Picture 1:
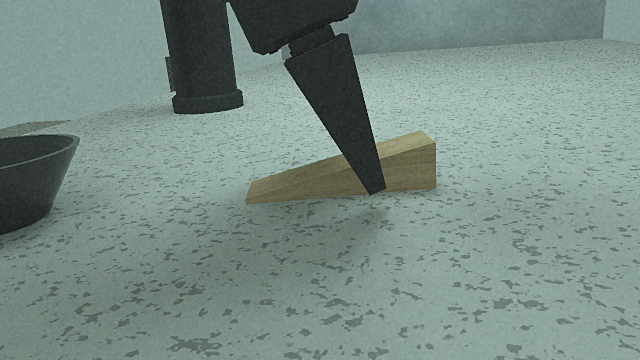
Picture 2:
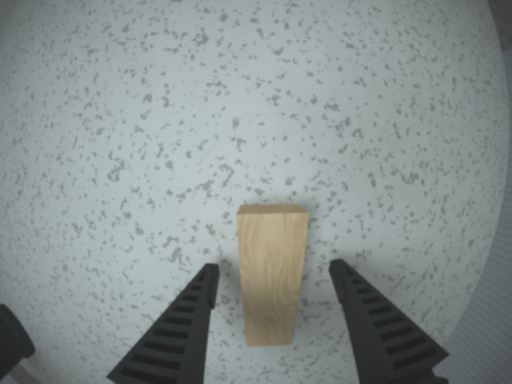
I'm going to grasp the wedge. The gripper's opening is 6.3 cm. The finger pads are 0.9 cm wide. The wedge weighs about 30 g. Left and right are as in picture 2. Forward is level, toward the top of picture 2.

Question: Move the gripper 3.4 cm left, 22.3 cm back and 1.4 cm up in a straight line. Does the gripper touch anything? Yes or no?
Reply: Yes
